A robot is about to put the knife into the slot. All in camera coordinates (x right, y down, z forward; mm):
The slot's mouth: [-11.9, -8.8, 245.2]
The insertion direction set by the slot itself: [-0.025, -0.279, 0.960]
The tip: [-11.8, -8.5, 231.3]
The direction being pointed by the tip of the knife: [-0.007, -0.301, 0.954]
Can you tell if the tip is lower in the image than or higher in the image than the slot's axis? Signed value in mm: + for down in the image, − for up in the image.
-4
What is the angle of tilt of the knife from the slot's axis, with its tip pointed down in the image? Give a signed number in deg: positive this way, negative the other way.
-1
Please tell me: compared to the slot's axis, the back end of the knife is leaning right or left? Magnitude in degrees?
1 degree left
